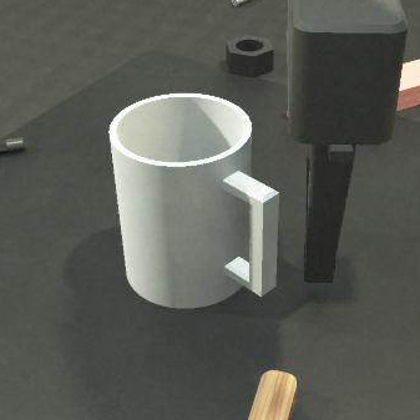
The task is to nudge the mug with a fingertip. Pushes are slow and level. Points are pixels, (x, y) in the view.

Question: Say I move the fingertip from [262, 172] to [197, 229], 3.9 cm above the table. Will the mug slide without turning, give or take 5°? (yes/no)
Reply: no
